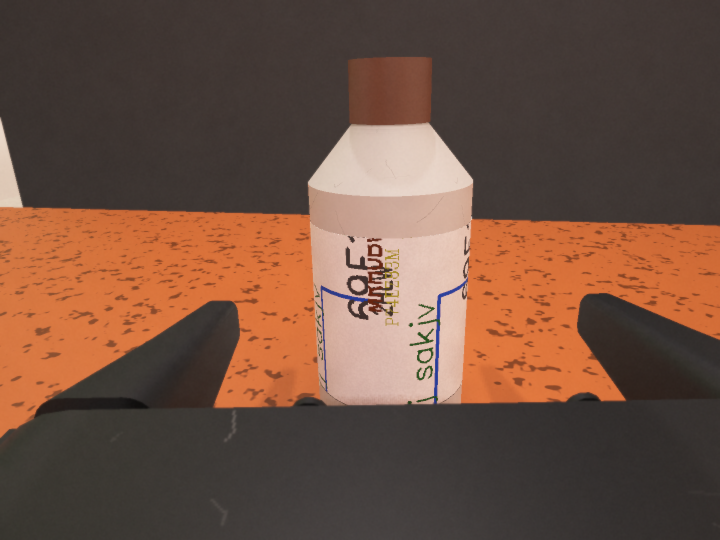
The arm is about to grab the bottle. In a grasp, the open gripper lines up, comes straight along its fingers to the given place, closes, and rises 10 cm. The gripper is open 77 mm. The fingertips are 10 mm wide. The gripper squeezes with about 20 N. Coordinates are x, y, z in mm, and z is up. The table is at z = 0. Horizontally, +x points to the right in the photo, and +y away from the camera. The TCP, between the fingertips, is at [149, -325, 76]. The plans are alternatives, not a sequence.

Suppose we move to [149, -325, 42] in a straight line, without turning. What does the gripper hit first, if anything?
Nothing

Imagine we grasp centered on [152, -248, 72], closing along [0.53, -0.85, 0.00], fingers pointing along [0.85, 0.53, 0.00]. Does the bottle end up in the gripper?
Yes.

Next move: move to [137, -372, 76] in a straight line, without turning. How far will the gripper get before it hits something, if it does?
All the way
